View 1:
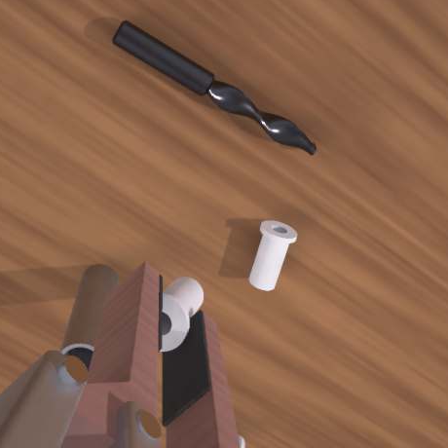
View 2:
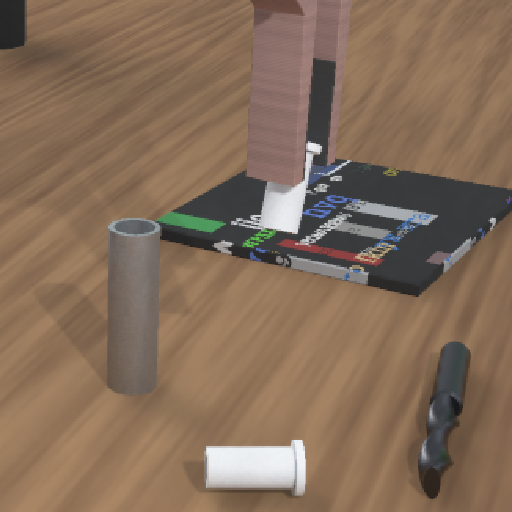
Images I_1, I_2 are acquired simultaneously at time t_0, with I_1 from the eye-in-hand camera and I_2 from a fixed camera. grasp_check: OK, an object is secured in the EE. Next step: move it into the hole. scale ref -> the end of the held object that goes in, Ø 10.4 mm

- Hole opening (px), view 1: (80, 362)
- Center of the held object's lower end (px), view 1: (185, 294)
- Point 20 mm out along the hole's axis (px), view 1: (69, 410)
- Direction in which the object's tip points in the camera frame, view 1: [0.25, -0.07, 0.97]
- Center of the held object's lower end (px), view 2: (278, 230)
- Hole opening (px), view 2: (134, 227)
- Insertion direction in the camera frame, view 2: [-0.01, 0.94, 0.33]
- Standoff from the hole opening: 0.84 cm
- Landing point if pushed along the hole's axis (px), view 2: (276, 260)
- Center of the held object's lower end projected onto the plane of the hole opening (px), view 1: (185, 278)

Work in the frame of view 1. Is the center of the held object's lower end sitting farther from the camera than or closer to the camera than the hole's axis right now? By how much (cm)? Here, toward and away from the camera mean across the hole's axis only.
Closer, 3.41 cm

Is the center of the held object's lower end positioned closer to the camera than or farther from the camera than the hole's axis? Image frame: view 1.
Closer

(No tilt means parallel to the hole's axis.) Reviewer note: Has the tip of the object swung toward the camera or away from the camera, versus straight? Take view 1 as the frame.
The tip has swung 13.5° away from the camera.

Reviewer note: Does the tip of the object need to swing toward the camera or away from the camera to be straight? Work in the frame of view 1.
The tip needs to swing 13.5° toward the camera.

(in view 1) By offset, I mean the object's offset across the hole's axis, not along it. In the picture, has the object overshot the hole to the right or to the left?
It has overshot to the right.

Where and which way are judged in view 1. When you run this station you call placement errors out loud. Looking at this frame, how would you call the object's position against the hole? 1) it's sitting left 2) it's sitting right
2

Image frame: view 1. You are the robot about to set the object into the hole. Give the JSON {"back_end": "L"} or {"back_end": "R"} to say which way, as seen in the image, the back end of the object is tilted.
{"back_end": "L"}

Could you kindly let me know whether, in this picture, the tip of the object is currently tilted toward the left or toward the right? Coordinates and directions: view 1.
The tip is tilted toward the right.
